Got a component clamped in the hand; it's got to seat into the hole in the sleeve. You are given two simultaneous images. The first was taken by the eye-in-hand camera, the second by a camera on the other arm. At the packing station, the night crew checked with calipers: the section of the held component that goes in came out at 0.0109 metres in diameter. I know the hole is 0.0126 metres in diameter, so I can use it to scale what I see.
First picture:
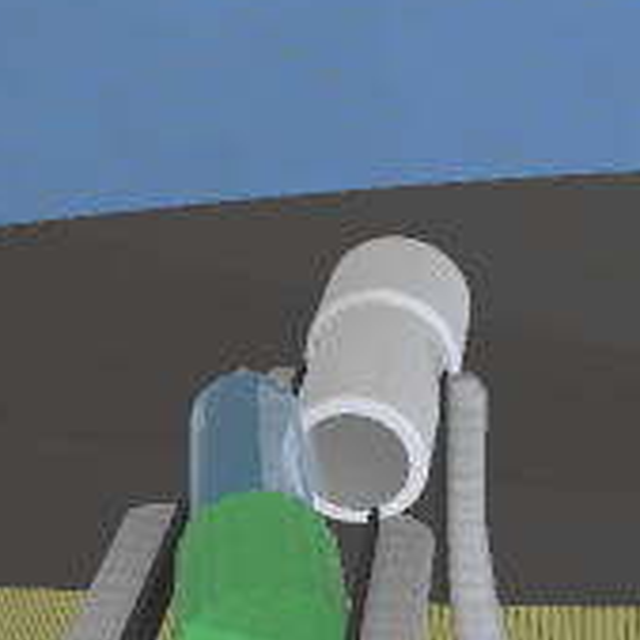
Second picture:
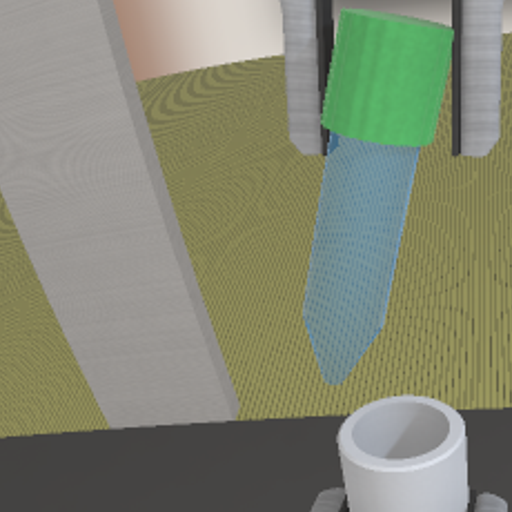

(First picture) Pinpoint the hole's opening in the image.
(353, 463)
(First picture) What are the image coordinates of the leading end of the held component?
(243, 381)
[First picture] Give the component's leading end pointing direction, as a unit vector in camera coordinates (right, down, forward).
[-0.10, -0.49, 0.87]
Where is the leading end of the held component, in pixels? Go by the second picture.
(333, 379)
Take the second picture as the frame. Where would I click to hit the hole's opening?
(400, 429)
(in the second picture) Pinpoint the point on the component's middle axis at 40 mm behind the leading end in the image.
(383, 97)
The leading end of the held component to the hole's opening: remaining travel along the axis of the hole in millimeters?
1 mm
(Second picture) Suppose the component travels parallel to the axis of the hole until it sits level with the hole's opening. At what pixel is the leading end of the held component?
(333, 385)
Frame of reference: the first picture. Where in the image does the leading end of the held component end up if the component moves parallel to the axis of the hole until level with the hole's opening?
(244, 377)
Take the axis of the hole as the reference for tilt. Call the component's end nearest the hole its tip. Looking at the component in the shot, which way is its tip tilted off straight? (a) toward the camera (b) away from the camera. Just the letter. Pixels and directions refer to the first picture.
b
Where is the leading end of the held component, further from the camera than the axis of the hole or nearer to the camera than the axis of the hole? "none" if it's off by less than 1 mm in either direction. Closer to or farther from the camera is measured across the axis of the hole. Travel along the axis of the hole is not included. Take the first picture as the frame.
nearer
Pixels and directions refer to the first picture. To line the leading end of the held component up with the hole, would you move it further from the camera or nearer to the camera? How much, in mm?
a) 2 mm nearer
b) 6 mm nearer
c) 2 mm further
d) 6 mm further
d
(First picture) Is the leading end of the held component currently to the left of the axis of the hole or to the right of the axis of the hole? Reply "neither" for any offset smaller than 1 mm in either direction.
left
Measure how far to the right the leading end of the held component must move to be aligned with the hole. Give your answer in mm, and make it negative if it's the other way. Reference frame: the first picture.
+14
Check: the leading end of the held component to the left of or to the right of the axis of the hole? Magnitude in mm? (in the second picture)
left, 8 mm
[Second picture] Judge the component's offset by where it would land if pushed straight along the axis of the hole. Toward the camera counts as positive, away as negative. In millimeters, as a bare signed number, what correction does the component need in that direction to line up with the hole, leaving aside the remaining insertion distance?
13
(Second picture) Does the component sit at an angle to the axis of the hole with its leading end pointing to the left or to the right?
left
